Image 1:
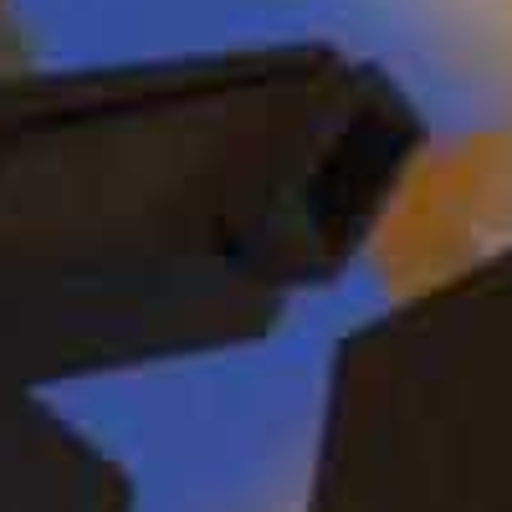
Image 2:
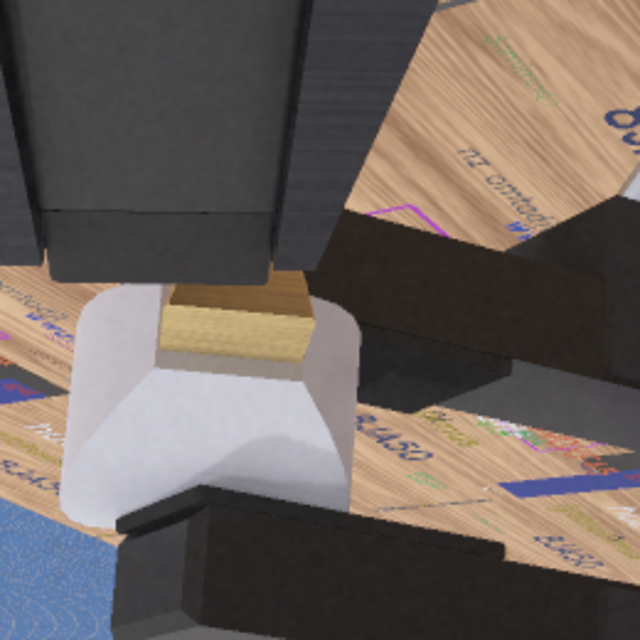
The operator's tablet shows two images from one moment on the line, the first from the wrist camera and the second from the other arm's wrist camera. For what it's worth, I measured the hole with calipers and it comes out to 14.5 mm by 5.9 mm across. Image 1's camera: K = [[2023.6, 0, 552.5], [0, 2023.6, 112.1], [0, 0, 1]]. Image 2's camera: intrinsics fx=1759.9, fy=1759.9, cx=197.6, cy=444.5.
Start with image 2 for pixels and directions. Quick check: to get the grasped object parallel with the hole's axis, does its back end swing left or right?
right
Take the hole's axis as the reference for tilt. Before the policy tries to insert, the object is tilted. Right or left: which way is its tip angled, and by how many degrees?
Right, 2.5 degrees
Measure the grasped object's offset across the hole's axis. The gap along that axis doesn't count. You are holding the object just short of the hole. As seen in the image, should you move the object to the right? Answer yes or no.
No
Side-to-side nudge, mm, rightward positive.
-7 mm
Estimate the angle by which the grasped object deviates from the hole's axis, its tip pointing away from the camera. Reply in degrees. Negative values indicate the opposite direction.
-2.3
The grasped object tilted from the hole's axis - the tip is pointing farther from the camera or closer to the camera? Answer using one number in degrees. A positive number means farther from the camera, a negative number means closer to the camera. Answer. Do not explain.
-2.3
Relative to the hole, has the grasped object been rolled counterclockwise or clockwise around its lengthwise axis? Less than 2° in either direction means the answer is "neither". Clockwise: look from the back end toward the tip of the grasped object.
counterclockwise
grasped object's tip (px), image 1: (409,220)
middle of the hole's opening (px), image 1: (354,169)
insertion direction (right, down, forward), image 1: [-0.75, 0.13, 0.65]
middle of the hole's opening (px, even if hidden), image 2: (160,232)
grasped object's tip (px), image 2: (242,285)
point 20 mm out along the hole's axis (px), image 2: (162,322)
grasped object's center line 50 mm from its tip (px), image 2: (208,434)
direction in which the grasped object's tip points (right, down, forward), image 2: [0.05, -0.25, -0.97]
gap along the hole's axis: 11 mm
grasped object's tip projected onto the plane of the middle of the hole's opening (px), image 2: (247,236)
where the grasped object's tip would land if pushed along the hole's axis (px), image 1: (313,233)
